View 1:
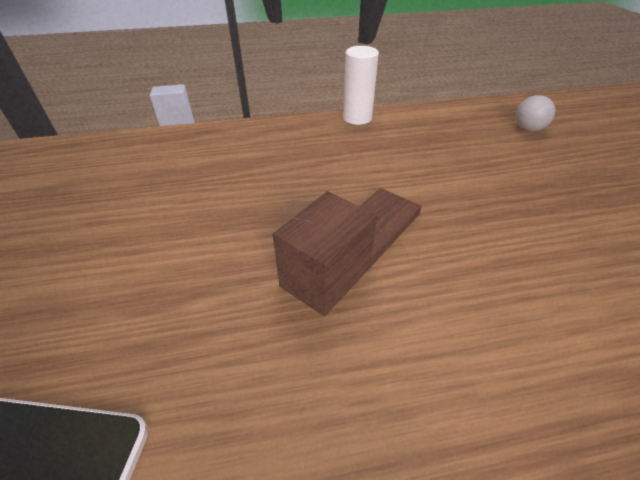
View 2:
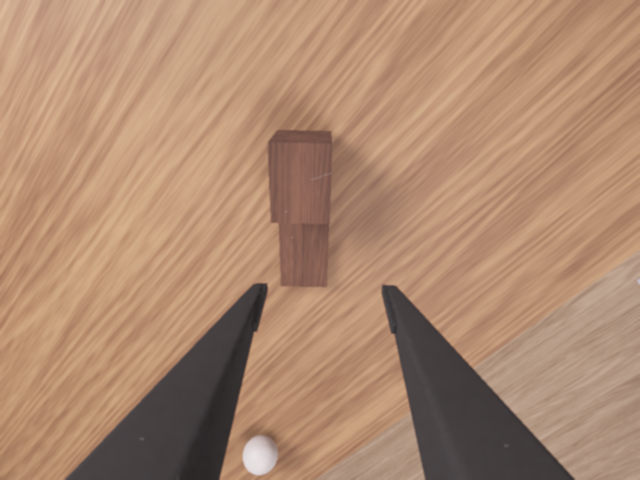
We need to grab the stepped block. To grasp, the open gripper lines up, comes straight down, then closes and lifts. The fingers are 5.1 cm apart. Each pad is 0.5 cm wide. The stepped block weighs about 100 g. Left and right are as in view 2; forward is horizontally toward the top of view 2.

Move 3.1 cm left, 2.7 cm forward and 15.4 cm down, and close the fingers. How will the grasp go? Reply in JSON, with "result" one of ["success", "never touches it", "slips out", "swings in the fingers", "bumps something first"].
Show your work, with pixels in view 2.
Open fingertips: (254, 153) and (318, 154)
Their height above the table: 1.0 cm
Way in: a finger hits the stepped block at (319, 165).
Answer: {"result": "bumps something first"}

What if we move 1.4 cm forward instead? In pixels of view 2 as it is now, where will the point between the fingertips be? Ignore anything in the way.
(324, 259)

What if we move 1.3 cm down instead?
(324, 272)

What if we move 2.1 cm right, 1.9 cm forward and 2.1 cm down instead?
(368, 231)

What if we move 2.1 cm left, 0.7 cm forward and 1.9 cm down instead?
(282, 254)
